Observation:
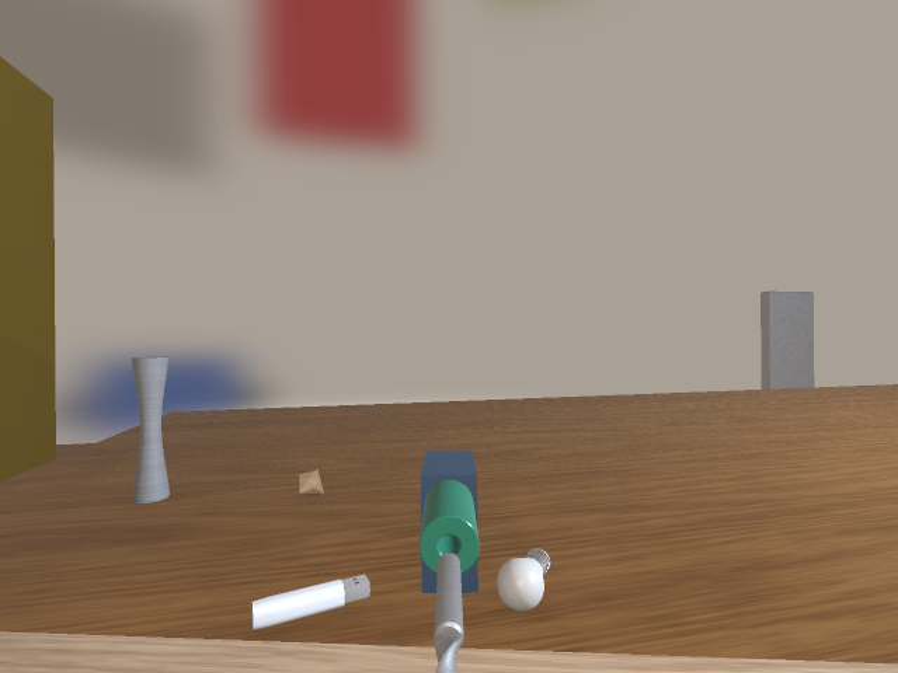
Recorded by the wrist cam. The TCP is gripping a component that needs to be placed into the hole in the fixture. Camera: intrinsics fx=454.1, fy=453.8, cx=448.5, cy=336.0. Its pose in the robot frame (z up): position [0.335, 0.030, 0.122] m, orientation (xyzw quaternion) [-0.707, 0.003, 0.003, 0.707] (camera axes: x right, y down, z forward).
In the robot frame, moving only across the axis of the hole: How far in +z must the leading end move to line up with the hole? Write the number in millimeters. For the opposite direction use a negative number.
1.8

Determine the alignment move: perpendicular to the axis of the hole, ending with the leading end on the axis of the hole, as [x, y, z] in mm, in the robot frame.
[0.1, 0.0, 1.8]

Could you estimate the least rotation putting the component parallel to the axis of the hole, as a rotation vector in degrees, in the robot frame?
[0, 0, 0]

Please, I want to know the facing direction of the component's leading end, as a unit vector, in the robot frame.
[0.00, 1.00, 0.00]

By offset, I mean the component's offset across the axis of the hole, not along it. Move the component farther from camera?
No
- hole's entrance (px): (449, 546)
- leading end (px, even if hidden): (449, 563)
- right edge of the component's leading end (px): (458, 563)
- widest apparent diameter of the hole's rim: 22 px
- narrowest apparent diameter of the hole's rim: 22 px
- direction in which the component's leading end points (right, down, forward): [0.00, 0.00, 1.00]
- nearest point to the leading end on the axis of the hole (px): (449, 557)
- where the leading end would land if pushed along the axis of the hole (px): (449, 551)
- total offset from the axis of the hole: 1.8 mm
